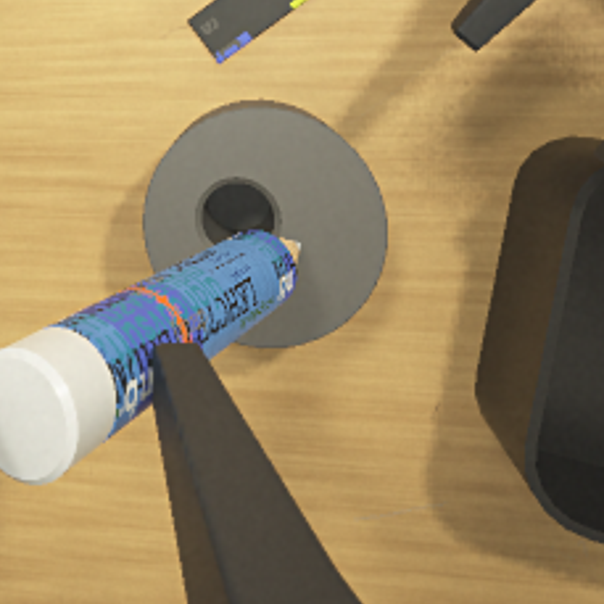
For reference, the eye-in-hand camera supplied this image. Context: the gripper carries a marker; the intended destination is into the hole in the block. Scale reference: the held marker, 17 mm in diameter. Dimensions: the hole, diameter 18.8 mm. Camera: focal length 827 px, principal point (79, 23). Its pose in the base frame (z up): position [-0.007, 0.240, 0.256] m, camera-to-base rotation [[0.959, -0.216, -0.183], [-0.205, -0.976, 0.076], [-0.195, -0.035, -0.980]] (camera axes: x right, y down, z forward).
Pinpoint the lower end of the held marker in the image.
(297, 245)
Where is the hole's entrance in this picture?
(237, 220)
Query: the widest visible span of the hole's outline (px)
75
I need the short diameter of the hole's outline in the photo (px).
71
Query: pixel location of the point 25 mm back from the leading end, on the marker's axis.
(263, 266)
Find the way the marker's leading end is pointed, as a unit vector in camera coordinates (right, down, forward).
[0.53, 0.04, 0.85]
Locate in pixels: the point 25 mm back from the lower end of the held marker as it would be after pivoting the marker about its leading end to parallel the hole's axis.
(304, 271)
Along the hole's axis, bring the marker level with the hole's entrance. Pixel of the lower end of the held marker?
(295, 239)
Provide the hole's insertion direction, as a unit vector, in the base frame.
[0.00, 0.00, -1.00]
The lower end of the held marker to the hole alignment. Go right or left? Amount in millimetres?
14.6 mm left
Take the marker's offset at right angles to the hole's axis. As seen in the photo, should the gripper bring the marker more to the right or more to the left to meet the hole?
It should bring it more to the left.
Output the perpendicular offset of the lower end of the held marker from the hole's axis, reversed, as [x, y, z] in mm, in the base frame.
[-13.3, 7.2, 0.0]
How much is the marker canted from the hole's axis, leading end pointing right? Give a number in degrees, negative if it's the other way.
20.7
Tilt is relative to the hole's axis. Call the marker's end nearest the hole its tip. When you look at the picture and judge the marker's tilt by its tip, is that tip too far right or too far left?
The tip is too far right.
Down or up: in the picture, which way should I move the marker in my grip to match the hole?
up
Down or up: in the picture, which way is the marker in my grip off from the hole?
down
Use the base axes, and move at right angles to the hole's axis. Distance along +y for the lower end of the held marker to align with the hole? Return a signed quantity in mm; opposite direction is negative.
7.2
